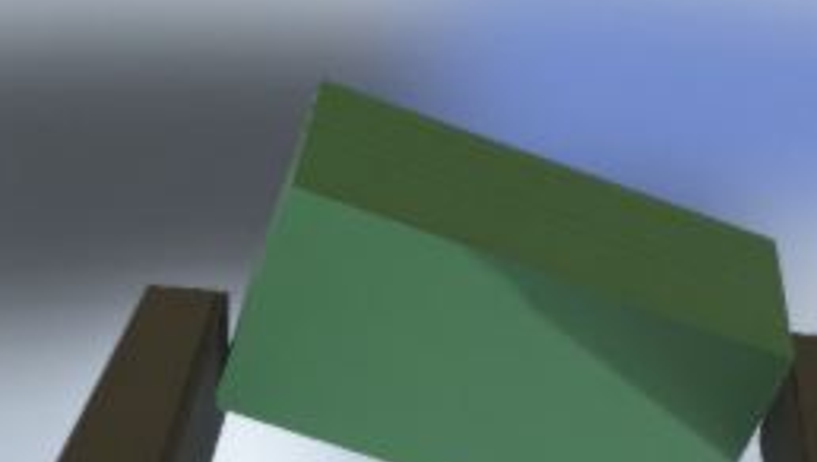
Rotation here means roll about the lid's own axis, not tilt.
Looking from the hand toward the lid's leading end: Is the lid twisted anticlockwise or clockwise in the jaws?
Clockwise
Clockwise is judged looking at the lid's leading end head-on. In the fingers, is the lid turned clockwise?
No
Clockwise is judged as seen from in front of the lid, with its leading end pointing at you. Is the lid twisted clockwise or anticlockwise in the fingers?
Anticlockwise
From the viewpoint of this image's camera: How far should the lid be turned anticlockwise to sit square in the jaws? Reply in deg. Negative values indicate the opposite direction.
17
